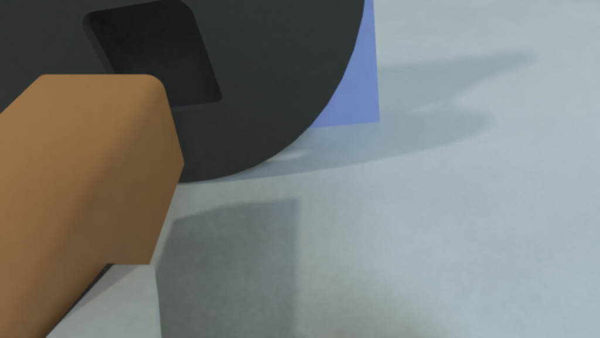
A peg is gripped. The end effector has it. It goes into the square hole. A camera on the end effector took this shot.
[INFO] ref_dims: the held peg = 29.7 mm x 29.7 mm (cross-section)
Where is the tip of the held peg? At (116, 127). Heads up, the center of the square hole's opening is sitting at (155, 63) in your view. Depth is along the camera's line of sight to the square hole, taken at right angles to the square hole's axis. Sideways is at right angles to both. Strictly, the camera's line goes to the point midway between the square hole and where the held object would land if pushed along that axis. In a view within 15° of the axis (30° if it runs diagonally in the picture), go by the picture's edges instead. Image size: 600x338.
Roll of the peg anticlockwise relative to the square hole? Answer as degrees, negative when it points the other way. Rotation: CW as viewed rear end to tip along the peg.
-10

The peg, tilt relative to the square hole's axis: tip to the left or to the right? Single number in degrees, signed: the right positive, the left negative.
-4

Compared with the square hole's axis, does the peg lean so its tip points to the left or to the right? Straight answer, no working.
left

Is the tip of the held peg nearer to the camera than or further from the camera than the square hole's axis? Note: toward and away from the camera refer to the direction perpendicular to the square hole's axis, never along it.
further

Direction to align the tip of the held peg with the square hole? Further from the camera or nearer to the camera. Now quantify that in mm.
6.9 mm nearer

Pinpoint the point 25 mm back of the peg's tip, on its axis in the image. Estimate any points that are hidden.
(73, 198)

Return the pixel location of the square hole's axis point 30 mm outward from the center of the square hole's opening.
(105, 123)

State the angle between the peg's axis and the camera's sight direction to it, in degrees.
43

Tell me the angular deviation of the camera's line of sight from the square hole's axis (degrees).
36

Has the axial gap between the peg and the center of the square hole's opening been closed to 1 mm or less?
no

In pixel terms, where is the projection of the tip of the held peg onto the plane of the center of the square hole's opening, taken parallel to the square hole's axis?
(151, 84)
